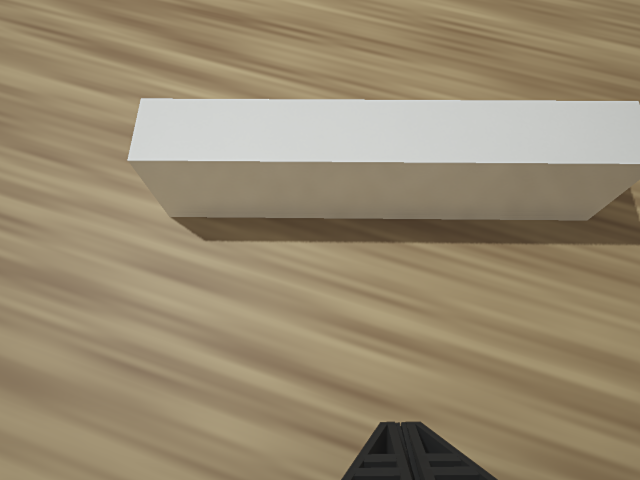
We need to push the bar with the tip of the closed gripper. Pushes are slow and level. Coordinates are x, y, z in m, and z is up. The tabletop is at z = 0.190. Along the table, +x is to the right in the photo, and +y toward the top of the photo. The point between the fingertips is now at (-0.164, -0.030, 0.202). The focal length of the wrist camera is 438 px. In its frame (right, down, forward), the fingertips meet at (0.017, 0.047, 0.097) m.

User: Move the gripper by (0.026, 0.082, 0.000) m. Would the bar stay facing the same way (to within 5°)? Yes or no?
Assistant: No

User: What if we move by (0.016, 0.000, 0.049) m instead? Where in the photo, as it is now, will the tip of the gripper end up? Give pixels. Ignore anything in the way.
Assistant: (599, 474)

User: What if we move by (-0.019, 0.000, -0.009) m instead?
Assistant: (314, 449)

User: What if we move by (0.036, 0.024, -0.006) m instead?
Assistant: (530, 348)

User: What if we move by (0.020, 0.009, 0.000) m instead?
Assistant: (484, 409)
